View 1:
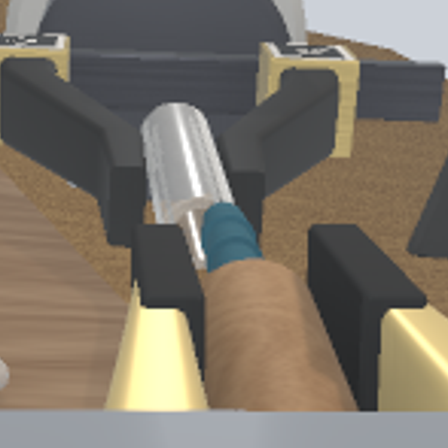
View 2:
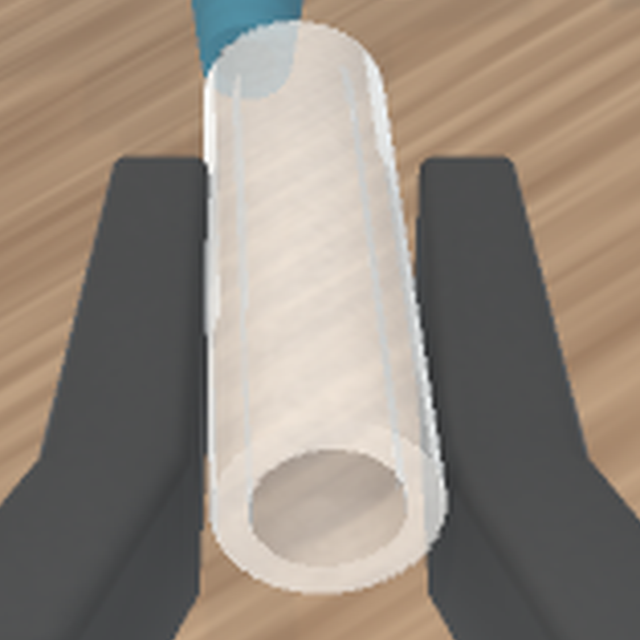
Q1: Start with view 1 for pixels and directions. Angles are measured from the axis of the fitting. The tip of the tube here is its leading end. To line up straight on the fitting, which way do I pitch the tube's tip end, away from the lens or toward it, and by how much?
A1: Toward the lens, 5°
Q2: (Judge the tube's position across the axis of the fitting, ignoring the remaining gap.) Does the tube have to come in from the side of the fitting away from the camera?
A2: Yes
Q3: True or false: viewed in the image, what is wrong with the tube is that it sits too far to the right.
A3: False
